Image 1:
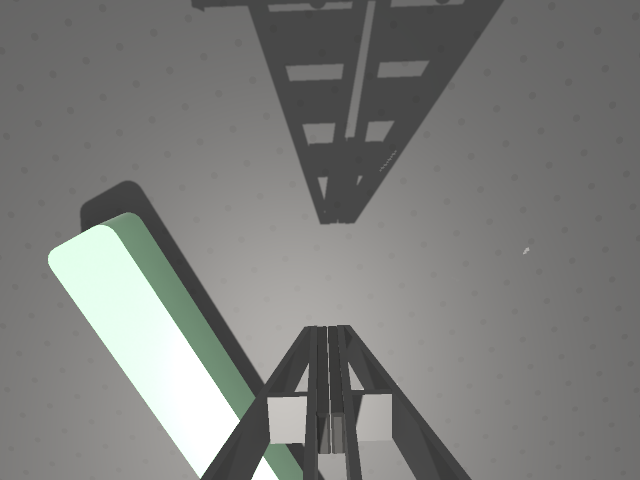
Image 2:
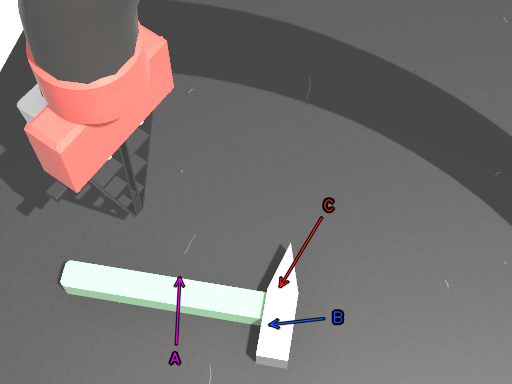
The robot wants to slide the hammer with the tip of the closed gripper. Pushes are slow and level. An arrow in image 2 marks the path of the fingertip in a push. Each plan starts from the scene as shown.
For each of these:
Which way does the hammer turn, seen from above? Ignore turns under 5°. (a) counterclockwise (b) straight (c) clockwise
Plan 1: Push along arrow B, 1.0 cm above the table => c
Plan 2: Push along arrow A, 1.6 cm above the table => c
